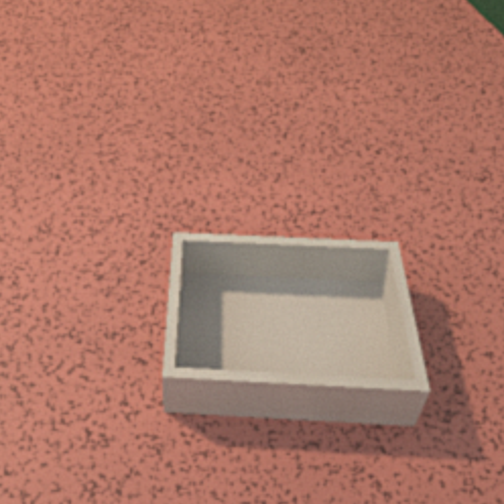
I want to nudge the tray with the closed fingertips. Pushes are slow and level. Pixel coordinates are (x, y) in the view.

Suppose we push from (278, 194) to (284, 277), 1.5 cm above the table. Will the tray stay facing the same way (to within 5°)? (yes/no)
yes
